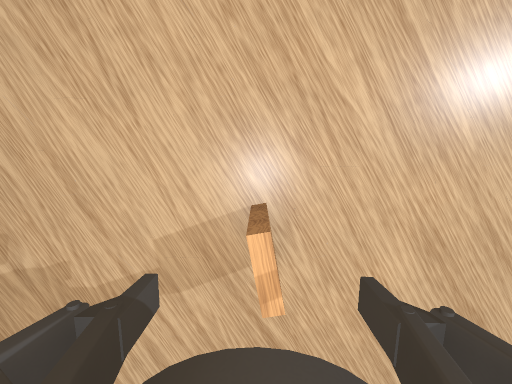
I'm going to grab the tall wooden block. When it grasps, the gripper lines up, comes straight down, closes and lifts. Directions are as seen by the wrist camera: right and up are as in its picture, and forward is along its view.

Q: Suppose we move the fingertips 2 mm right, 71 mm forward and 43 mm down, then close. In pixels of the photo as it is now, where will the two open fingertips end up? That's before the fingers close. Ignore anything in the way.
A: (196, 306) and (323, 309)

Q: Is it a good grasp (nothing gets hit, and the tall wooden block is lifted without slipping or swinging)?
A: No
